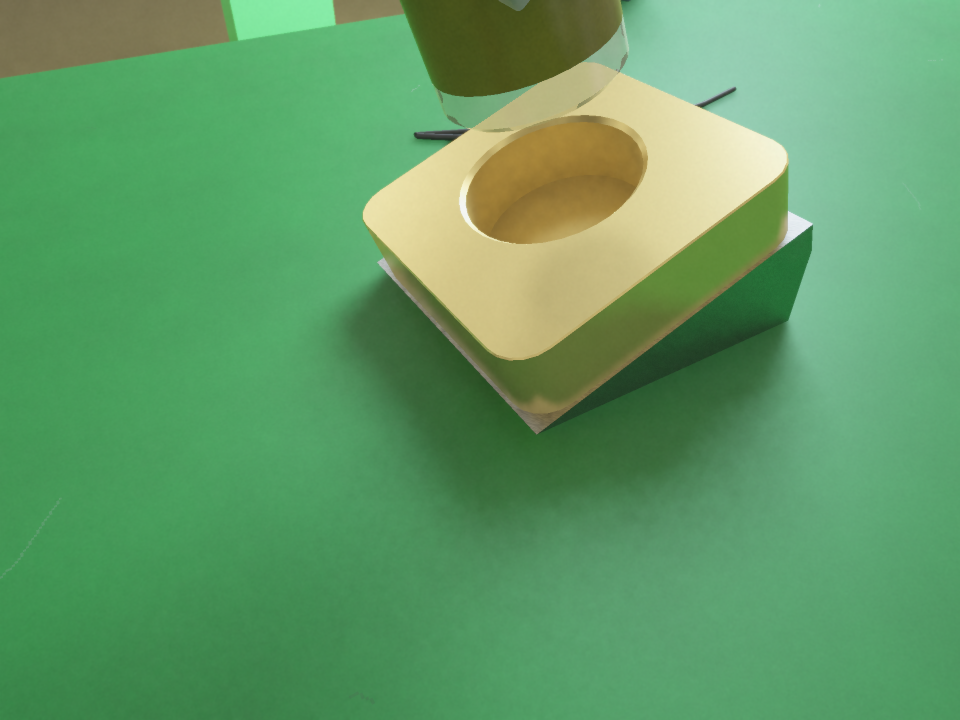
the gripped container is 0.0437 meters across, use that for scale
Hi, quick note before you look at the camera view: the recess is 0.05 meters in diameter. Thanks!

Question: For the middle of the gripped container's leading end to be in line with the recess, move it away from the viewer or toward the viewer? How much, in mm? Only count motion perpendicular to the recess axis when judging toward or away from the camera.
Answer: 11 mm away

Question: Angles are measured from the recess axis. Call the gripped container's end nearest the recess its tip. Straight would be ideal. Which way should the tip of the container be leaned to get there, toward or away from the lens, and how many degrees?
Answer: Away from the lens, 5°

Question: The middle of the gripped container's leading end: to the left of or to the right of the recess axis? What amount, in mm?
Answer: 3 mm right

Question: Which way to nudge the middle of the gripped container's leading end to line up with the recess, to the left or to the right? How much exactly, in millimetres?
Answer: 3 mm left

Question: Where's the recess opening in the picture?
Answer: x=550, y=175

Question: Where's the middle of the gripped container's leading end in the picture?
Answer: x=534, y=82

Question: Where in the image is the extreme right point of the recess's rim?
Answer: x=639, y=145

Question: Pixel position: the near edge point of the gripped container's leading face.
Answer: x=546, y=122

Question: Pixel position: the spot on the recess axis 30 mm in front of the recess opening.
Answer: x=520, y=77

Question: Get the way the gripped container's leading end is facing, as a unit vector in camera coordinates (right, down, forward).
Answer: [0.32, 0.66, 0.68]

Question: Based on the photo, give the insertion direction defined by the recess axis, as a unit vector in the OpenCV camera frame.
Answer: [0.31, 0.59, 0.74]

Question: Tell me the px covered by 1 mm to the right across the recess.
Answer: 3.7

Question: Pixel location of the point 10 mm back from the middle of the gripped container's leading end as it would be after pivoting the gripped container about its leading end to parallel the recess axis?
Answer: x=523, y=42

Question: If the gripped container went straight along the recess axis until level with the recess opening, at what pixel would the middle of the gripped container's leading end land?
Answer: x=567, y=195
